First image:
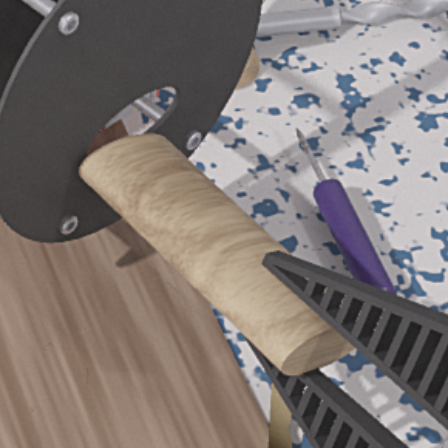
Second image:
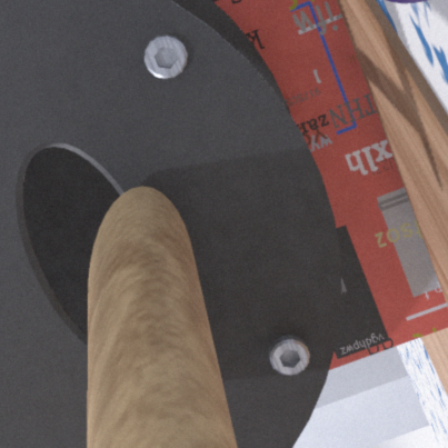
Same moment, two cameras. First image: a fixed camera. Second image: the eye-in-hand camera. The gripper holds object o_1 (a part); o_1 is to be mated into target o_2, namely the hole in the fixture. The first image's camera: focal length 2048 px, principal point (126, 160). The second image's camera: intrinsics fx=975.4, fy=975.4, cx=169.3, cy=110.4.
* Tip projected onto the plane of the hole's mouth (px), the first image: (114, 150)
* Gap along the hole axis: 4 mm
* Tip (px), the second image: (142, 297)
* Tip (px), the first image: (124, 157)
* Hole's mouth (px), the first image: (134, 124)
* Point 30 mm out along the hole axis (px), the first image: (202, 174)
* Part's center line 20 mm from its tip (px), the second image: (149, 365)
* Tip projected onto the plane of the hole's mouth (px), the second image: (143, 286)
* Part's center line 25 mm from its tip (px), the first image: (175, 206)
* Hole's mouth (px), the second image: (91, 255)
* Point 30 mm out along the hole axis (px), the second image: (74, 341)
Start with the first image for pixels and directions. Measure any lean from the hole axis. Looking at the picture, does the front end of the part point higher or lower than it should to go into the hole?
higher
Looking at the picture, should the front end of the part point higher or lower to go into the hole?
lower
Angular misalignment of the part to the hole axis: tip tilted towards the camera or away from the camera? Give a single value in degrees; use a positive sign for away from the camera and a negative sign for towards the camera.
1
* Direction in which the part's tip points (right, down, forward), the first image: [-0.63, -0.59, 0.50]
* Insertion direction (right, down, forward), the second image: [0.00, -0.25, 0.97]
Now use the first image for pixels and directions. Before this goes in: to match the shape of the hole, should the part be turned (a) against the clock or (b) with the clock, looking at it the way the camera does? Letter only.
a
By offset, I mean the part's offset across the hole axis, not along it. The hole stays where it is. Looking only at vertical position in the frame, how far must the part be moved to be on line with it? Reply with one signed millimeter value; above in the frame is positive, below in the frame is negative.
+10 mm
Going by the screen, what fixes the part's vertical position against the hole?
Bring it higher
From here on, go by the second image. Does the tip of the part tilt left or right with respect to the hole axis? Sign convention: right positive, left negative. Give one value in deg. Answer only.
-5
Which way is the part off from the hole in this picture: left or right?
right
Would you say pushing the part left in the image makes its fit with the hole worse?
No
